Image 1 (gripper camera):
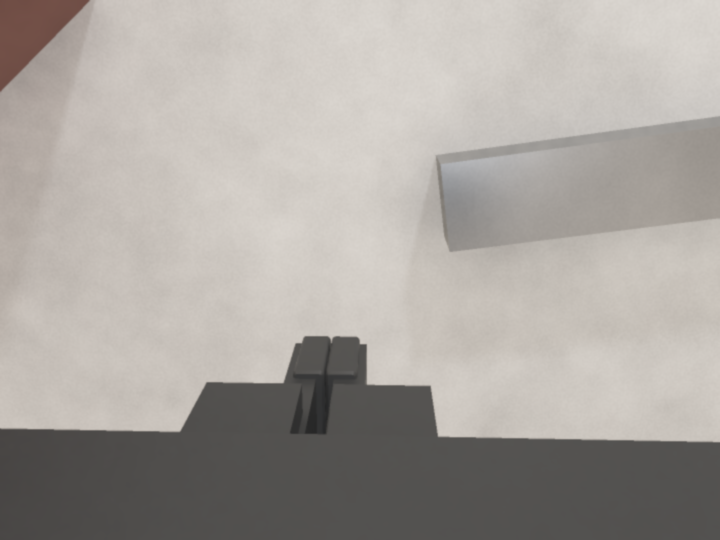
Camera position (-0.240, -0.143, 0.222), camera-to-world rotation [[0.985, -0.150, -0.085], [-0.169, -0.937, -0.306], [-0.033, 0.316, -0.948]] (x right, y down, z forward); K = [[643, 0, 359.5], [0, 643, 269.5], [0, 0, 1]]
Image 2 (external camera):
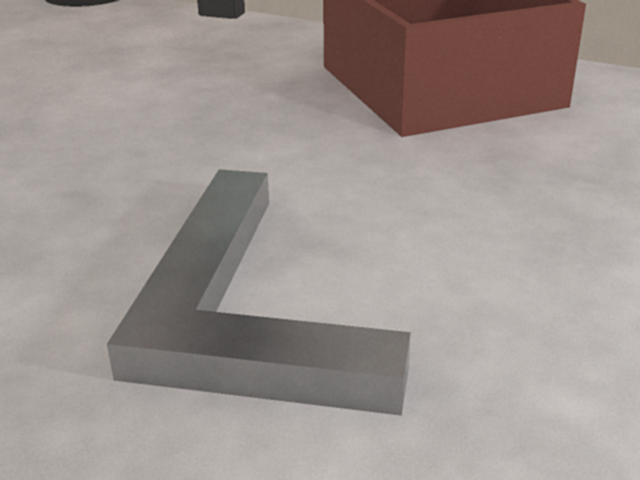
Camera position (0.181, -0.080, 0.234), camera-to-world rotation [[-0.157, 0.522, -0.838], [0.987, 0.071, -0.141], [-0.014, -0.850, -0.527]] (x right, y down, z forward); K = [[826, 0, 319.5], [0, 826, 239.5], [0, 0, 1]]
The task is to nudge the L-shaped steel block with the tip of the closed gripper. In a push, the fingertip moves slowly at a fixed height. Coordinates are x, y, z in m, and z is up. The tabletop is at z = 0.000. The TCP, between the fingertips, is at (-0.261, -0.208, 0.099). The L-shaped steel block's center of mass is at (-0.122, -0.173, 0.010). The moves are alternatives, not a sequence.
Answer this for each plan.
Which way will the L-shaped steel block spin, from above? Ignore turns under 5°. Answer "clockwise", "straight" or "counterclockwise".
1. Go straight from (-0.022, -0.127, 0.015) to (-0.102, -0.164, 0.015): straight
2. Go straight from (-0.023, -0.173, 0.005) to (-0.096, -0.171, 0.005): straight
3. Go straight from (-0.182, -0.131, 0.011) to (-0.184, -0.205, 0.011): counterclockwise
